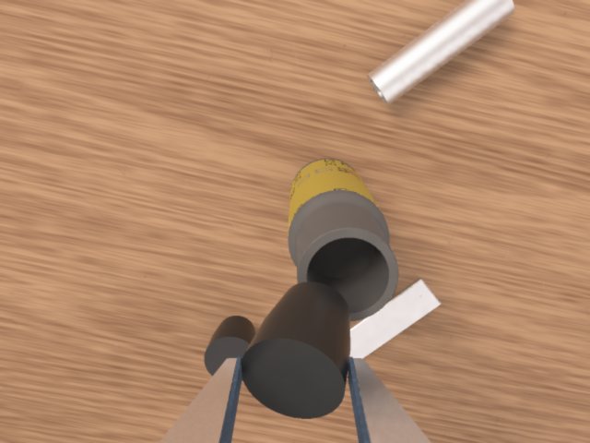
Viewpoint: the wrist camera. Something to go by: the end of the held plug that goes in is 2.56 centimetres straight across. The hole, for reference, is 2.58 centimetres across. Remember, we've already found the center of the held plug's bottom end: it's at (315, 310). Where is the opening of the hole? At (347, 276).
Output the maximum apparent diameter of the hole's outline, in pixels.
83

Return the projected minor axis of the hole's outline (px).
76

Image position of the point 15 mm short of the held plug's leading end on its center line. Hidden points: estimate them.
(303, 344)

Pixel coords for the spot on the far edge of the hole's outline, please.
(353, 313)

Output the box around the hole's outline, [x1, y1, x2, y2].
[306, 237, 389, 313]

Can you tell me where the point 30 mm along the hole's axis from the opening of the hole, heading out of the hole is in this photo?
(359, 323)

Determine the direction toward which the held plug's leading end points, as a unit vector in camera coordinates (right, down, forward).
[0.25, -0.47, 0.85]

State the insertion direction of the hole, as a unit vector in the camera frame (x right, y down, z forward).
[0.00, -0.29, 0.96]

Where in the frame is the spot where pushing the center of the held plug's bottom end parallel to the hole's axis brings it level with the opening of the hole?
(314, 297)

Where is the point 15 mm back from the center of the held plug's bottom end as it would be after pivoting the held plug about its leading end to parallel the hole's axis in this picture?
(317, 336)

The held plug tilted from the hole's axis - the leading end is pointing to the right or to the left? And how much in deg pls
16 degrees right

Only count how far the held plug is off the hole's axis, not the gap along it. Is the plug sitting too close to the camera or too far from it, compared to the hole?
Too far

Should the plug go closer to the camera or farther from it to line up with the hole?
Closer

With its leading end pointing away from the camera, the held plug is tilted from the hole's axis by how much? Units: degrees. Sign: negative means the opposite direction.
-9

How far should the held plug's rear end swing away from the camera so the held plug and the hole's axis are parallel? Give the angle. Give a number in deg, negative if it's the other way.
-9

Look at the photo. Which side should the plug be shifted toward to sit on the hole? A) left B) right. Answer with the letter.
B

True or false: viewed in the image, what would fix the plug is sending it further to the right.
True
